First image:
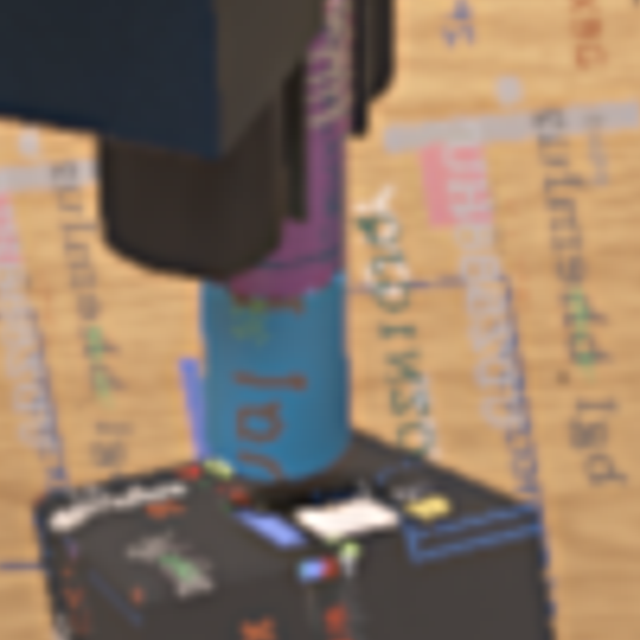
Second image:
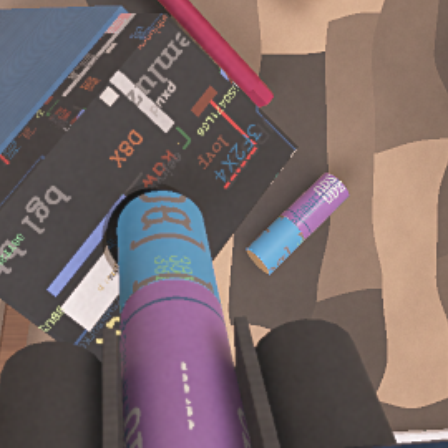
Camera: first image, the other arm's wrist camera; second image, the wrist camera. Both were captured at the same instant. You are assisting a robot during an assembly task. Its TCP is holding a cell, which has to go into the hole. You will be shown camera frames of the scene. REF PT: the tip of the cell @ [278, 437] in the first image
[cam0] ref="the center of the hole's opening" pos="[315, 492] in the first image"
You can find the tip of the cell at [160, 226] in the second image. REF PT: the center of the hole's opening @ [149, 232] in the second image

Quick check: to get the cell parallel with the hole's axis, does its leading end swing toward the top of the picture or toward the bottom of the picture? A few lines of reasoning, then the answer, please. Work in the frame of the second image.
Leading end at [160, 226]
30 mm back along its center line: [177, 370]
If it were straight, that would be at [256, 292]
The difference has a component of 77.4 px toward the bottom of the picture
At about 7.72 px/mm, that's 77.4 / 7.72 = 10.0 mm
Its back end leans asin(10.0 / 30) = 19° that way, so its leading end points toward the top of the picture
Answer: Down
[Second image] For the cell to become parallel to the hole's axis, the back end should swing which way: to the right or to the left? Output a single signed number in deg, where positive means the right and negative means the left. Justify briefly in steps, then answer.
Leading end at [160, 226]
30 mm back along its center line: [177, 370]
If it were straight, that would be at [256, 292]
The difference has a component of 66.6 px to the left
At about 7.12 px/mm, that's 66.6 / 7.12 = 9.4 mm
Its back end leans asin(9.4 / 30) = 18° that way, so its leading end points to the right
Answer: 18
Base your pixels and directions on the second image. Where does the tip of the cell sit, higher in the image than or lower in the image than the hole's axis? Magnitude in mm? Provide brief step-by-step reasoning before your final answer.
Leading end at [160, 226], hole at [149, 232]
Gap along the axis ≈ 5.9 mm
Pushed straight in, it lands at [146, 216]
Its miss has a component of 16.6 px toward the top of the picture
Scale that way ≈ 5.68 px/mm
Offset = 16.6 / 5.68 = 2.9 mm
Answer: Higher, 2.9 mm
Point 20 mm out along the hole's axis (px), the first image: [283, 295]
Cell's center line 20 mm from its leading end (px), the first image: [273, 268]
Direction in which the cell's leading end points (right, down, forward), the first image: [-0.07, 0.83, 0.56]
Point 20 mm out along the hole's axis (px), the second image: [202, 271]
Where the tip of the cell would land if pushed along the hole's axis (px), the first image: [287, 494]
